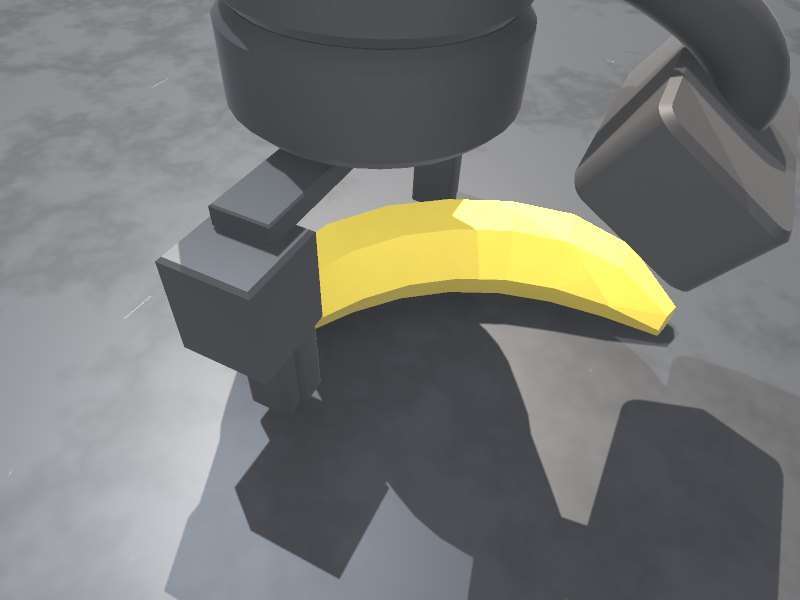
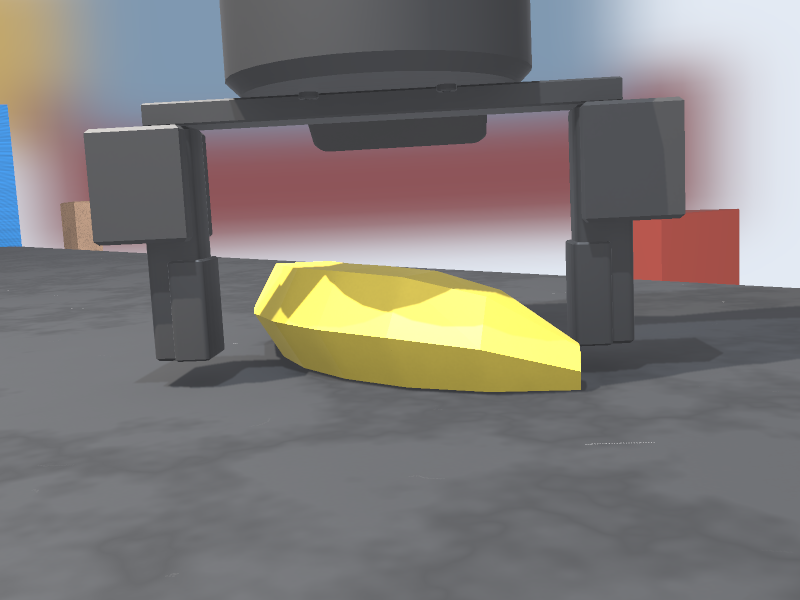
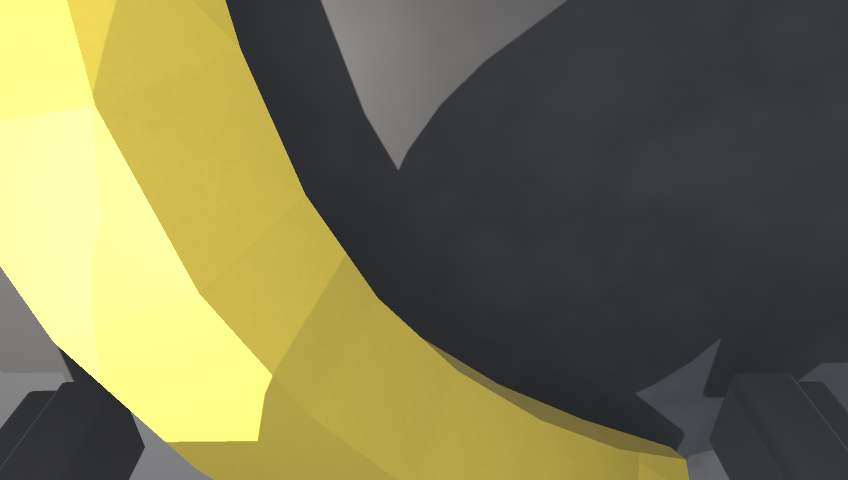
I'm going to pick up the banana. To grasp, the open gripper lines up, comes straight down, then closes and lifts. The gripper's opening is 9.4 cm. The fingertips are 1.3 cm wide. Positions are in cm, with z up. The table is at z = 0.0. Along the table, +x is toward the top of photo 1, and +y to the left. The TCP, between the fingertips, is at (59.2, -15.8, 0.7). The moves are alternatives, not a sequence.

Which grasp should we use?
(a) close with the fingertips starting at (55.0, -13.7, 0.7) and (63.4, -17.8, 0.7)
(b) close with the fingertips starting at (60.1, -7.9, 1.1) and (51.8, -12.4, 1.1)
(a)

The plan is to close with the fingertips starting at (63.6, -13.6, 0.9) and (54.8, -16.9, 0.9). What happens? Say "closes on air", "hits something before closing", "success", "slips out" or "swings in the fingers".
success

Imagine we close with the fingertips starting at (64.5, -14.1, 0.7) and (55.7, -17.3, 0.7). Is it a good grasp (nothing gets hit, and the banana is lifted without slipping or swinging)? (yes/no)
yes

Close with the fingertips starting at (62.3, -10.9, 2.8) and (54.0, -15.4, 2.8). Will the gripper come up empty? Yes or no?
Yes

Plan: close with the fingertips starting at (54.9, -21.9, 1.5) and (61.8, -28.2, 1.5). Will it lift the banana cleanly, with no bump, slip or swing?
No.

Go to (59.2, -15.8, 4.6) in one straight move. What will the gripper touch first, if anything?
Nothing

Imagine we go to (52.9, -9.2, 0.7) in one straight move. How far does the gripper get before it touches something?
About 2.5 cm

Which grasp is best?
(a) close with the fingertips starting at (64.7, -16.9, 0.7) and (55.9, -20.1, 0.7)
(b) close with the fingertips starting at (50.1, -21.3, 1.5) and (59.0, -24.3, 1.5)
(a)

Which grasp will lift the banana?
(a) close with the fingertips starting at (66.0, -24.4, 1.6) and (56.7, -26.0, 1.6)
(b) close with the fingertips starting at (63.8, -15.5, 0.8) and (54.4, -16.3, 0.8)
(b)
